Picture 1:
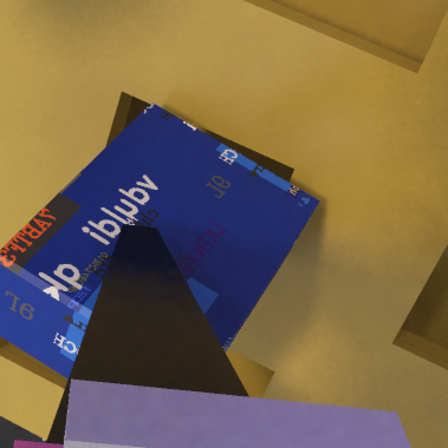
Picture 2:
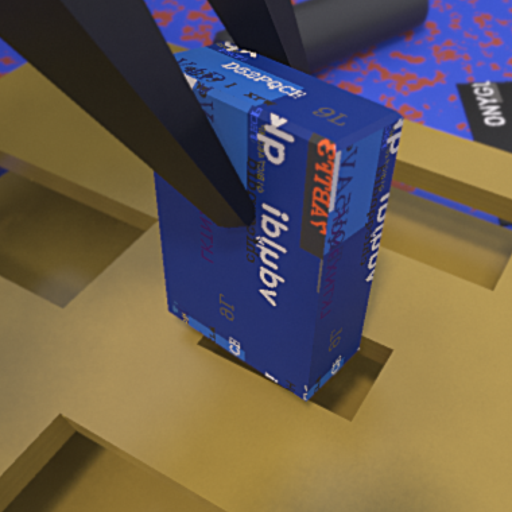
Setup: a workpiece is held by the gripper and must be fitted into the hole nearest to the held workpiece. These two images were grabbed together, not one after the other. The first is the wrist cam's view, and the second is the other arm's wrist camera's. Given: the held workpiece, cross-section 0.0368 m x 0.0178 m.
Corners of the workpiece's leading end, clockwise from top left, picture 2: [175, 314], [229, 279], [352, 352], [304, 399]
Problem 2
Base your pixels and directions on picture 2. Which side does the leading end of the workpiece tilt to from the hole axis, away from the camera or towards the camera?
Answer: Towards
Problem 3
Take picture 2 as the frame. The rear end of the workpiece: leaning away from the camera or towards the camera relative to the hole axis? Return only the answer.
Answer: Away
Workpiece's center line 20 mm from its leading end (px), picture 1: [176, 237]
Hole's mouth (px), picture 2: [295, 347]
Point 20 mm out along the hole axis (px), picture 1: [154, 204]
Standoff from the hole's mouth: 0.21 cm
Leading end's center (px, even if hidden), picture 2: [263, 333]
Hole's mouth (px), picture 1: [191, 171]
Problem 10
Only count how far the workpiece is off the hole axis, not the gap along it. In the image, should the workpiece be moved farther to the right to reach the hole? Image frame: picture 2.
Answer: Yes
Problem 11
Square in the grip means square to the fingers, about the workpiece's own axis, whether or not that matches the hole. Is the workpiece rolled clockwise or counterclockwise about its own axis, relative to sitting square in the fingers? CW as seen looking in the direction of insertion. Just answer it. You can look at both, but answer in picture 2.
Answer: Clockwise
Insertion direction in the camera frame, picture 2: [-0.02, 0.62, 0.78]
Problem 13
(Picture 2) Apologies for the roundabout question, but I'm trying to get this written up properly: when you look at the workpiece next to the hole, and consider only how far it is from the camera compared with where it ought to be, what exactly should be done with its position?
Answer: Move it closer to the camera
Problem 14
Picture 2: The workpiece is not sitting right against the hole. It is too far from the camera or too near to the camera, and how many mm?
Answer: Too far from the camera, by 3.6 mm.
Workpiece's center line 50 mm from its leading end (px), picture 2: [272, 106]
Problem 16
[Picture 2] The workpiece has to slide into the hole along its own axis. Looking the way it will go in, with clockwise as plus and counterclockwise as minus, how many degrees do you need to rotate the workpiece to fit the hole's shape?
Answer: -6°
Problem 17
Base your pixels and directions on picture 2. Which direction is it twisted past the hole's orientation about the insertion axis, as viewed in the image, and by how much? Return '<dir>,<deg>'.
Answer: clockwise,6
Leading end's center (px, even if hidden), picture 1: [221, 182]
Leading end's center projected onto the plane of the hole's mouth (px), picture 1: [224, 179]
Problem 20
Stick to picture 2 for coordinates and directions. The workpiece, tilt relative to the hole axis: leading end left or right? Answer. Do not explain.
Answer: Left
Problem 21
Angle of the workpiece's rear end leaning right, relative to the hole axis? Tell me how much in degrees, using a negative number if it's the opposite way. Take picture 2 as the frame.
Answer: 11
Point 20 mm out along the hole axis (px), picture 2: [285, 288]
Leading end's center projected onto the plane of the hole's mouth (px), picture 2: [264, 339]
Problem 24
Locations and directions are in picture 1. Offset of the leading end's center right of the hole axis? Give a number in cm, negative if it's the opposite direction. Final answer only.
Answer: 0.69
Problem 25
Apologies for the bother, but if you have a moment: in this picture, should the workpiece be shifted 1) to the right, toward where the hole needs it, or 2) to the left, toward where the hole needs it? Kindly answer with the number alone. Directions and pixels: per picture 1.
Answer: 2
